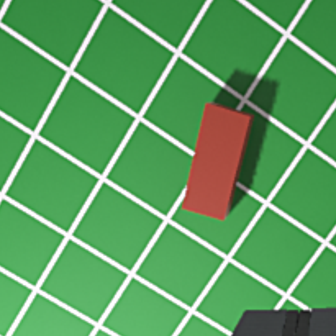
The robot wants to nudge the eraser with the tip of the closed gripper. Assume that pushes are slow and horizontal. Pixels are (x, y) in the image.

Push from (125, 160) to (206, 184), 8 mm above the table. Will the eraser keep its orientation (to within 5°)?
No
